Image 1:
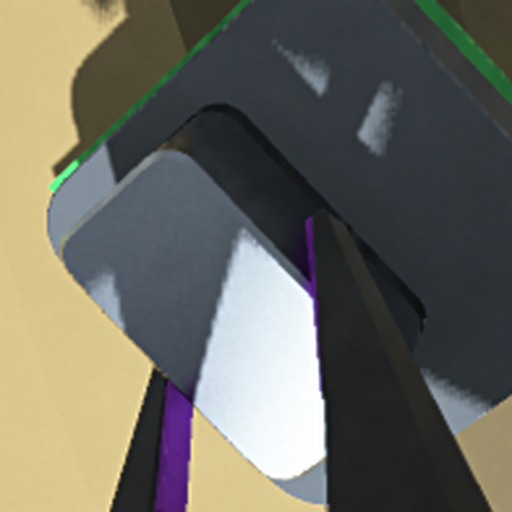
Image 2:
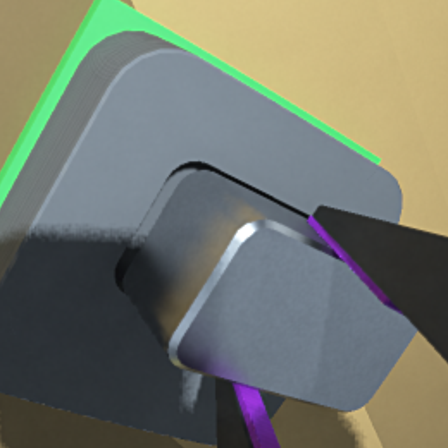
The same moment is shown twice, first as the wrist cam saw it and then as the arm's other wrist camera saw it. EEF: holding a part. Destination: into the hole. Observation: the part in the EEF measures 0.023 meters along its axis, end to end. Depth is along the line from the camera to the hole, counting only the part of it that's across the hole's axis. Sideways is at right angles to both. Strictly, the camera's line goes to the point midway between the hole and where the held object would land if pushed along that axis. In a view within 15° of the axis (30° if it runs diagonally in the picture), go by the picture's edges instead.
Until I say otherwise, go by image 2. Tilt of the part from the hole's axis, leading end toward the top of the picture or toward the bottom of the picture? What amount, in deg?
0°
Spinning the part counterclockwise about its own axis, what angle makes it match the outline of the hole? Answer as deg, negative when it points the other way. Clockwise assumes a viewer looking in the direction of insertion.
0
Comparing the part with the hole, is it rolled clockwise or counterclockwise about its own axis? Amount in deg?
0°
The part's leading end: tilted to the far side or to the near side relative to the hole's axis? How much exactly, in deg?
0°
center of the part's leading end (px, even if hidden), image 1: (265, 266)
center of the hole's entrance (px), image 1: (269, 260)
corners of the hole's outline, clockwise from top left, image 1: (104, 196), (221, 88), (441, 320), (312, 415)
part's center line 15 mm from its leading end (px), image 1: (240, 304)
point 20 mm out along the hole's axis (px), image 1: (235, 312)
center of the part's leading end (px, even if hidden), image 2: (252, 270)
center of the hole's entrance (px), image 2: (246, 264)
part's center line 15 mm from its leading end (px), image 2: (292, 309)
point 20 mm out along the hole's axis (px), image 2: (300, 317)
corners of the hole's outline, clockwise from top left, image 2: (182, 151), (365, 243), (295, 353), (103, 286)
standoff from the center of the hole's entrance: 2.4 mm
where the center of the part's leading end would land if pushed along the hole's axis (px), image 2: (246, 264)
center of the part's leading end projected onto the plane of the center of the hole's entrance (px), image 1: (269, 260)
